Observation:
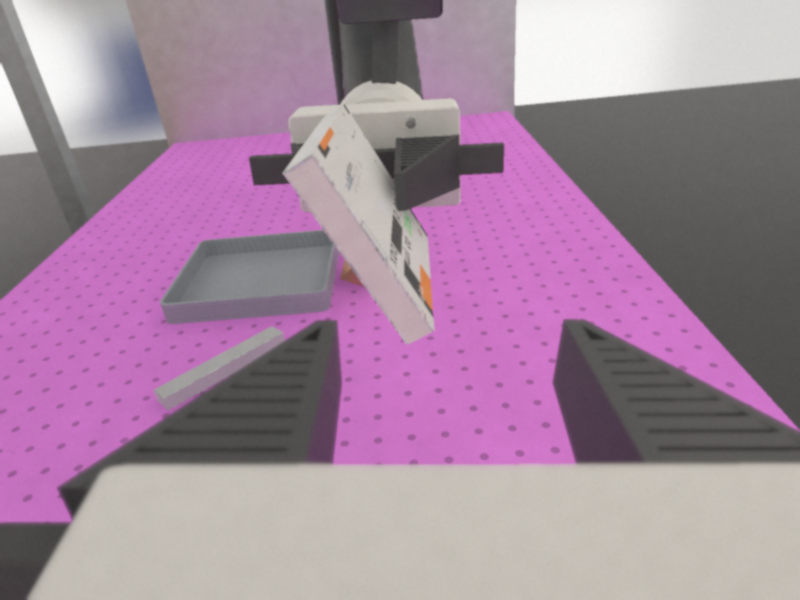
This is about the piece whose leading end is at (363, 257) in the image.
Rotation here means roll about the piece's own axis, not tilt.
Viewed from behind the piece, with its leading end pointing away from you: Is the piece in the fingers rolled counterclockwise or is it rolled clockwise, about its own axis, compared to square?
clockwise
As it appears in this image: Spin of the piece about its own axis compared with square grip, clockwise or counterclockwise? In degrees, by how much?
counterclockwise, 29 degrees
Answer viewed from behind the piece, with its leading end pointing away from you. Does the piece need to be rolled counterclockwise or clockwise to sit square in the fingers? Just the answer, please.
counterclockwise
